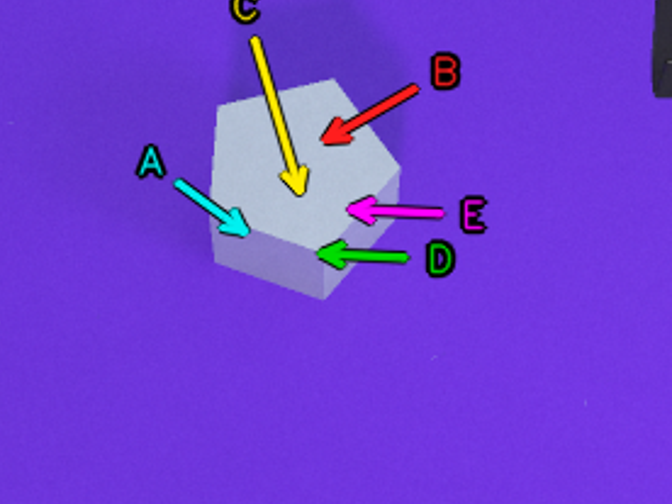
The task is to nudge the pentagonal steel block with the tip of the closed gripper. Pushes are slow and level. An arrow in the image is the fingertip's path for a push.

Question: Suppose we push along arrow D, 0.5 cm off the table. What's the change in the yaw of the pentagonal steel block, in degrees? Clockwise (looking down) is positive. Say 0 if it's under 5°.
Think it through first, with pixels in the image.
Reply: The push goes from (404, 257) to (322, 253).
In the image, it goes mostly left.
The center of mass is at (297, 189). Projected to the push's height, it's at (298, 208).
The push's line passes below the center of mass.
Pushing left, below the center of mass, turns it clockwise.
Answer: 27
